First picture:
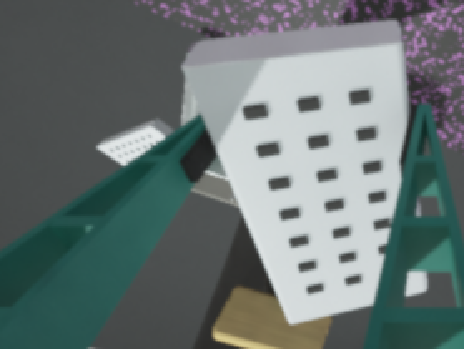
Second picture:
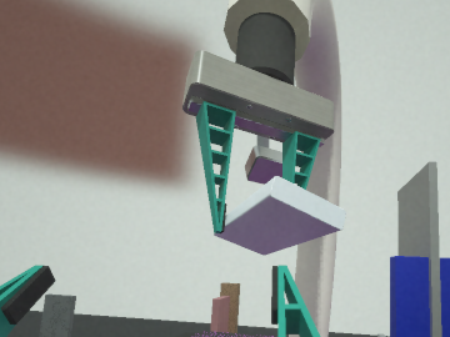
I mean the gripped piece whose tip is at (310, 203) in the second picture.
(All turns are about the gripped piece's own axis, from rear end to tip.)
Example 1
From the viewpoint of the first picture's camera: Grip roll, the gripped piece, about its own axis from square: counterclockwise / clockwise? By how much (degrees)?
14° counterclockwise

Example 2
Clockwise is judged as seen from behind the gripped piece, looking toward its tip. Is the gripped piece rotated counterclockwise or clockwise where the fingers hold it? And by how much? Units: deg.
14° counterclockwise
